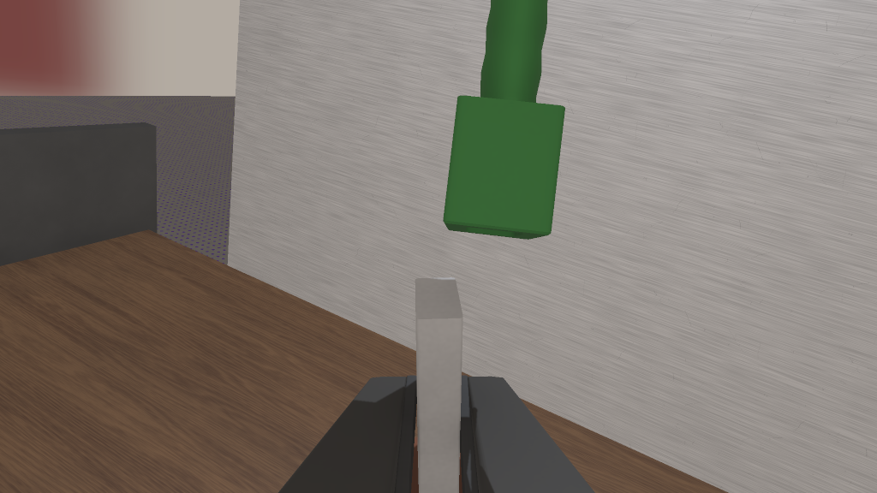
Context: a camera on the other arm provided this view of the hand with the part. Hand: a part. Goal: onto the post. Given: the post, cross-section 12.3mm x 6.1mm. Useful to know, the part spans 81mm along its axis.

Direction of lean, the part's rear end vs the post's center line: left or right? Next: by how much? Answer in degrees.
right, 5°
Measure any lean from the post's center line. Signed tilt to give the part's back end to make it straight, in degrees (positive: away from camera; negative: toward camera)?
-23°
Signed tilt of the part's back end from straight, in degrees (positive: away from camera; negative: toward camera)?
+23°
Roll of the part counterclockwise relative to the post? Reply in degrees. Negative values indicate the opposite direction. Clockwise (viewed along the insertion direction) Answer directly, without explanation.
-7
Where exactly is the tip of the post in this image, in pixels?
(437, 296)
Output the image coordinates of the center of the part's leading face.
(492, 232)
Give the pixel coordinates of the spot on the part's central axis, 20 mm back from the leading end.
(509, 83)
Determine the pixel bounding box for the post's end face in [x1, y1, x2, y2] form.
[415, 277, 463, 319]
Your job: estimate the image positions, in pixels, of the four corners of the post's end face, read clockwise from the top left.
(415, 278), (455, 277), (463, 318), (416, 319)
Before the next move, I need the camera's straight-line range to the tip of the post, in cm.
7.1 cm
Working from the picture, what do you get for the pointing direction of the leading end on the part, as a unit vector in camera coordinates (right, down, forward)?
[-0.12, 0.99, -0.02]
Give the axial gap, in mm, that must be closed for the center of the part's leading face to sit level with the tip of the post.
9.6 mm
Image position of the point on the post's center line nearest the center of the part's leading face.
(437, 232)
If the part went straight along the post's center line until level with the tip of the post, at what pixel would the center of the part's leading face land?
(489, 297)
